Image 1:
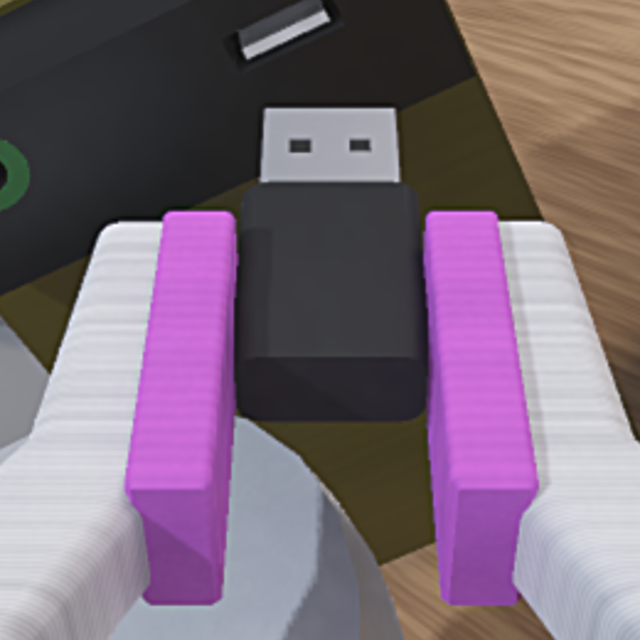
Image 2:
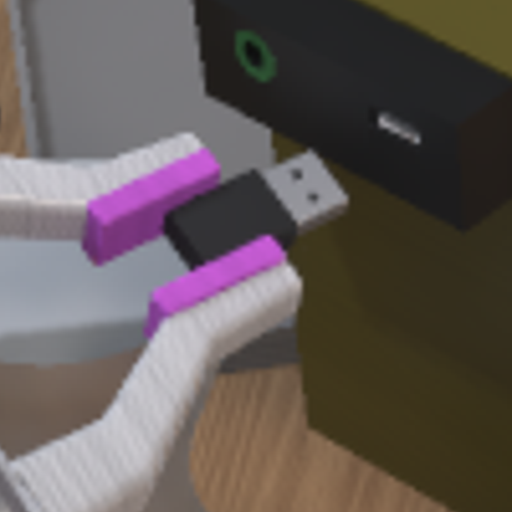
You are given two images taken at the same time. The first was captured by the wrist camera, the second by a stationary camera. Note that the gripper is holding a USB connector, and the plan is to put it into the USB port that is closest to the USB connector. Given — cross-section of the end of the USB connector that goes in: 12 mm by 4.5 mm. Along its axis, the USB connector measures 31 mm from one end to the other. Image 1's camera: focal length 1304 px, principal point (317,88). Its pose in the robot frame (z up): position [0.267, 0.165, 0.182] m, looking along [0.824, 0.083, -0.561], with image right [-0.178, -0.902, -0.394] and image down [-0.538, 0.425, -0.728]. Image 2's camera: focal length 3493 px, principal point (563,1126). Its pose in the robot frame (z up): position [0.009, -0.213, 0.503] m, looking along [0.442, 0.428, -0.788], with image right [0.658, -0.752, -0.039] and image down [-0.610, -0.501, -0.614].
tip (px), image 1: (329,125)
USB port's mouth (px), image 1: (283,32)
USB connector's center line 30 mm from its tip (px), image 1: (330,375)
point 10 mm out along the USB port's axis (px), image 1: (298,83)
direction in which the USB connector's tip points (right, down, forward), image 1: [0.01, -0.59, 0.80]
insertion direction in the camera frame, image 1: [-0.17, -0.54, 0.82]
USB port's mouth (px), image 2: (393,128)
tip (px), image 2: (329,181)
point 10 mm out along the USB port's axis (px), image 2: (356,154)
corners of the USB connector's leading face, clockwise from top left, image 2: (312,148), (349,199), (345,213), (308,163)
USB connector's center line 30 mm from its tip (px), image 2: (191,246)
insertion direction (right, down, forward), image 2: [0.66, -0.61, 0.44]
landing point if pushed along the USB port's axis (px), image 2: (400,131)
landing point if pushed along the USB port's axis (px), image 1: (297,24)
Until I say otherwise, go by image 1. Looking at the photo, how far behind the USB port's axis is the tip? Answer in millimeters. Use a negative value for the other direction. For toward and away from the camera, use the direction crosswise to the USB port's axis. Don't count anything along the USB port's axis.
-0.5
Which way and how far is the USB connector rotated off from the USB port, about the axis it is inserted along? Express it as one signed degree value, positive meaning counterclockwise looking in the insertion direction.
-23°
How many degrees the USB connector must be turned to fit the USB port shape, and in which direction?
23° counterclockwise
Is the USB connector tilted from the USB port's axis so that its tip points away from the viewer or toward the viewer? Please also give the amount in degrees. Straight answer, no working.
toward, 1°
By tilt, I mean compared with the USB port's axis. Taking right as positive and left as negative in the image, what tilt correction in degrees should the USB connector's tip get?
-11°
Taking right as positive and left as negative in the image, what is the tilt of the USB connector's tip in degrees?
11°
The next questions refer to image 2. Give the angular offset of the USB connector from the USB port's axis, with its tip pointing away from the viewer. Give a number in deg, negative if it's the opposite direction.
-7
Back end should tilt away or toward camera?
toward
